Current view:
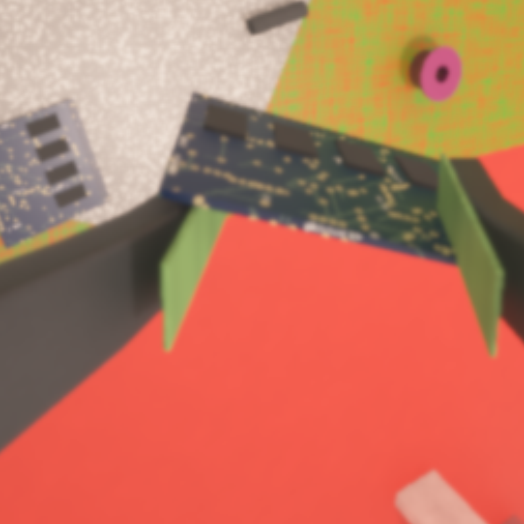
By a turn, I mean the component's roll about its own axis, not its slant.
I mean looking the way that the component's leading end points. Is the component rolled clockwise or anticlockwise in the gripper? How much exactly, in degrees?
clockwise, 17 deg

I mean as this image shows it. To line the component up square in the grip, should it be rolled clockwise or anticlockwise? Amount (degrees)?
anticlockwise, 17 deg

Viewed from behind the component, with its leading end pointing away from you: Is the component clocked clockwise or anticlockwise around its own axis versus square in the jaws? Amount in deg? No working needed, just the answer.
clockwise, 17 deg
